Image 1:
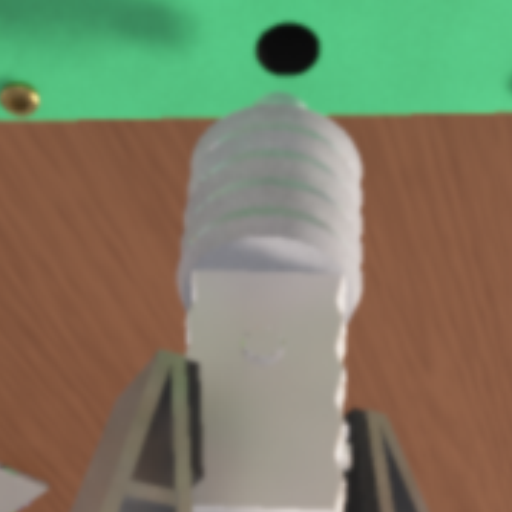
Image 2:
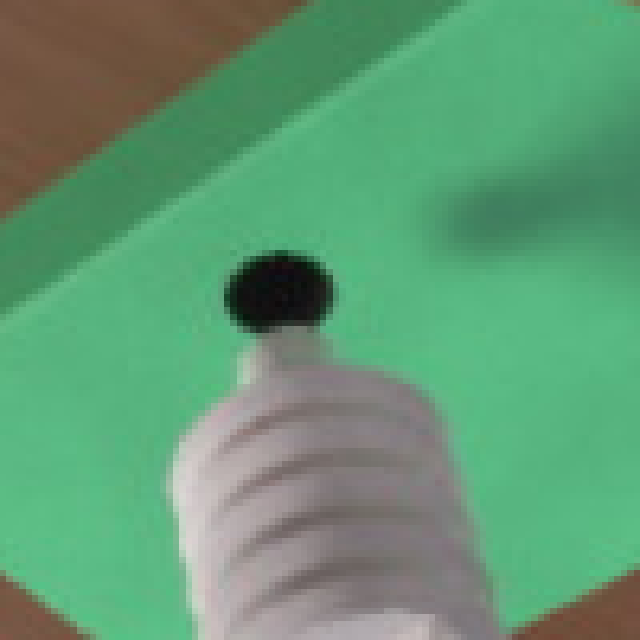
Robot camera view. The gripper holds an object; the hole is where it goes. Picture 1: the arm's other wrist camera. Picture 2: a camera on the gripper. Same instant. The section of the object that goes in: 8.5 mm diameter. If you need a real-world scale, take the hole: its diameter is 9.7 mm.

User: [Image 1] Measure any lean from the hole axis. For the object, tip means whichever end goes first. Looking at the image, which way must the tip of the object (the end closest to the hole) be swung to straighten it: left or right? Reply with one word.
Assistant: left
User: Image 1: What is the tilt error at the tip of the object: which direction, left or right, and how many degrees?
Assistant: Right, 3.0°
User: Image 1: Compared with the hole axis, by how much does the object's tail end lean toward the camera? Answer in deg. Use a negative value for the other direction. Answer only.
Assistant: 3.3
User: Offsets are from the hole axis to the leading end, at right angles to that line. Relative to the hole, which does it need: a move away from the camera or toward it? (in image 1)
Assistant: toward
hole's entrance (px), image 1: (287, 50)
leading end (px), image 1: (278, 115)
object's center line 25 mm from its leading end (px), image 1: (271, 238)
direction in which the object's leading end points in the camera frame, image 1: [0.06, -0.78, 0.62]
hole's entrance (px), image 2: (280, 296)
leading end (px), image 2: (289, 364)
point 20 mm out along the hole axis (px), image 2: (299, 462)
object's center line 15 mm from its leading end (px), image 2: (319, 498)
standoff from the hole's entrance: 11 mm
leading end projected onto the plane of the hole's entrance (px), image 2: (278, 271)
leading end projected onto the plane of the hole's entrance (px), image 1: (277, 62)
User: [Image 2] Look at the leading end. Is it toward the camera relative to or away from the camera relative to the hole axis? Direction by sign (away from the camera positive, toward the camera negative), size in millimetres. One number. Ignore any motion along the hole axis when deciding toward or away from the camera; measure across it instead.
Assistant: -3
